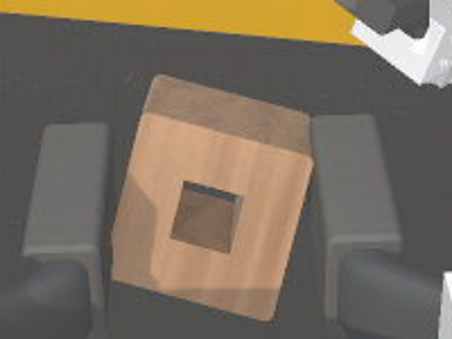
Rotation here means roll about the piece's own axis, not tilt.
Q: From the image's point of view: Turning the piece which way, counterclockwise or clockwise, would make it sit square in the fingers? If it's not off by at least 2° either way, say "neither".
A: counterclockwise
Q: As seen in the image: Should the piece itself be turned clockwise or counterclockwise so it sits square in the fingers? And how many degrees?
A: counterclockwise, 15°
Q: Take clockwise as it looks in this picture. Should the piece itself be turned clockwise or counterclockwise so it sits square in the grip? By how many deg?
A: counterclockwise, 15°
